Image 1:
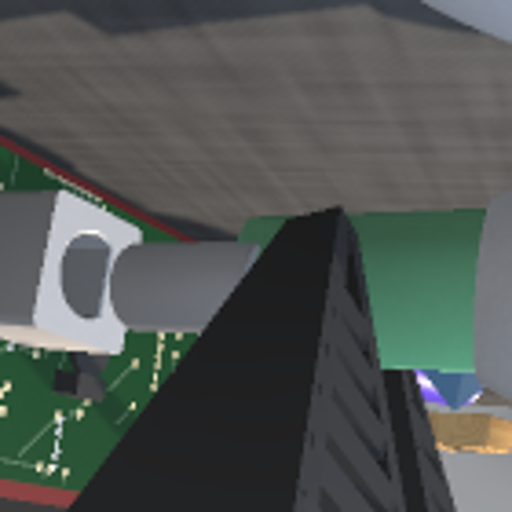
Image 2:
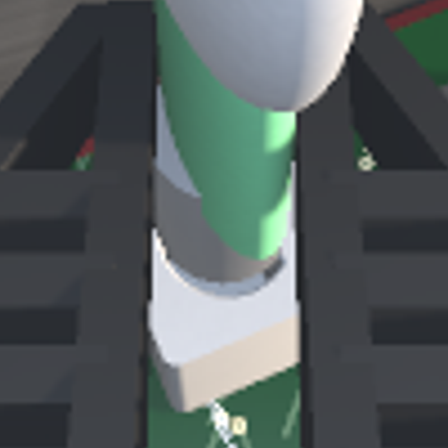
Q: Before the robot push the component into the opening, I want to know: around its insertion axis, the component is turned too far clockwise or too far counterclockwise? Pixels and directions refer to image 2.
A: Too far clockwise

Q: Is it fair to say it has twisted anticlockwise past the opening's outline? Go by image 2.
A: No

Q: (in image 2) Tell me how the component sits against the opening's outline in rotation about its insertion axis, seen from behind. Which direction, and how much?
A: Clockwise, 4 degrees

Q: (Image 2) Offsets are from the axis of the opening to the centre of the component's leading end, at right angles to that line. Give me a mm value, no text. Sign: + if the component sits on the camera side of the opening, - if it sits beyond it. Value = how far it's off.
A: 1.6

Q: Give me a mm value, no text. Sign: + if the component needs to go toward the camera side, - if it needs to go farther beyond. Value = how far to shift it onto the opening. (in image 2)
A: -1.6

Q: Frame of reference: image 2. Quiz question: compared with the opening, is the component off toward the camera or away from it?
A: Toward it
